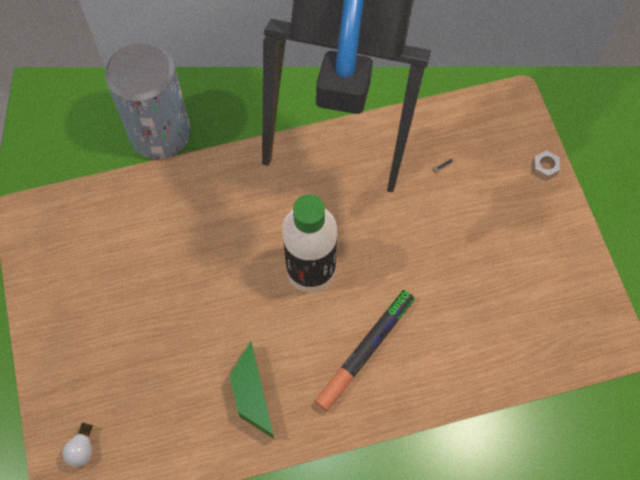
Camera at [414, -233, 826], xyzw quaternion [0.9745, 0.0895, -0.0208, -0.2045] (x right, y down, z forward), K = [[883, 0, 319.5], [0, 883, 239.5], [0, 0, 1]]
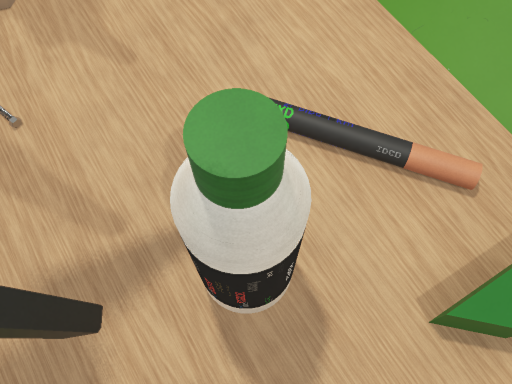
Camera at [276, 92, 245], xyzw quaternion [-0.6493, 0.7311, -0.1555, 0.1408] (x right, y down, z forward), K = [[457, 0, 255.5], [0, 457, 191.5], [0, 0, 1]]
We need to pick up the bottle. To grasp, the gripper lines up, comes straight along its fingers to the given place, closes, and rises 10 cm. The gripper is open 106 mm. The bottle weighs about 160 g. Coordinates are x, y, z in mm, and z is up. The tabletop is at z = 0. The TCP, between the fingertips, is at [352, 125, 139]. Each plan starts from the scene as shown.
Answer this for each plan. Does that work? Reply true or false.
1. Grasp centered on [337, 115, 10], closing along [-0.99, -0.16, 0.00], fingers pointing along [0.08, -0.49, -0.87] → false
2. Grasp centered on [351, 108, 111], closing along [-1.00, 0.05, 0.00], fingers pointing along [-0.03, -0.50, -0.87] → false
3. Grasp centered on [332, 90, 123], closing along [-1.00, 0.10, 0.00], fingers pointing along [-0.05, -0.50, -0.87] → true
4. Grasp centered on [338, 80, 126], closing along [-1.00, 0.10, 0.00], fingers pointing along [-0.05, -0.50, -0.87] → true
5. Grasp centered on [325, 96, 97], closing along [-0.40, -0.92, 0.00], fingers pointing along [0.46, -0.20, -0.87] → false
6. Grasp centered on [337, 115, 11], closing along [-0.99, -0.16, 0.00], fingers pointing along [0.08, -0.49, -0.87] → false
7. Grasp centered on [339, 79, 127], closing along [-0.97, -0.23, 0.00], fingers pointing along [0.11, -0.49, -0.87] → true
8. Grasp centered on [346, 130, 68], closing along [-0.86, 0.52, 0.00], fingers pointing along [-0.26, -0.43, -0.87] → false
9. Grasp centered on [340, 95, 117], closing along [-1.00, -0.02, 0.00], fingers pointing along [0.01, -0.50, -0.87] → true
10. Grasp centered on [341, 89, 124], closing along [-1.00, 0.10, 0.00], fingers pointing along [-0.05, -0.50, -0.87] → true
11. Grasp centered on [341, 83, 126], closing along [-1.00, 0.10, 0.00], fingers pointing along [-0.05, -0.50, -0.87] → true
